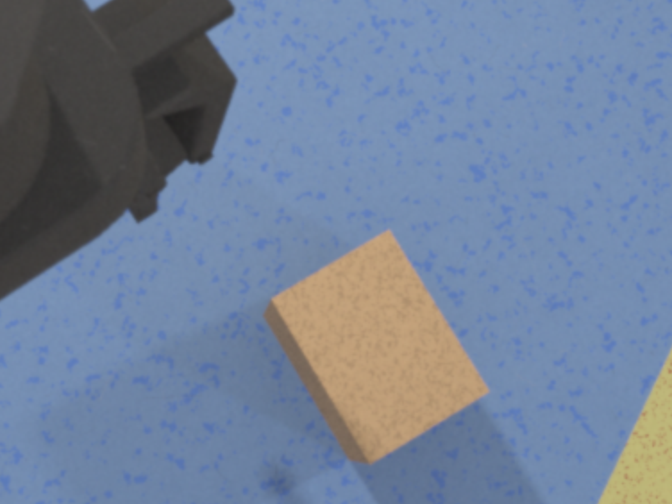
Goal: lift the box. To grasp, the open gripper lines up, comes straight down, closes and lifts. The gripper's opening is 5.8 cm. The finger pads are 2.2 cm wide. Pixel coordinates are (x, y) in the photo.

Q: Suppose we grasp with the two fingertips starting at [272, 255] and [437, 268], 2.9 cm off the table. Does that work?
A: No
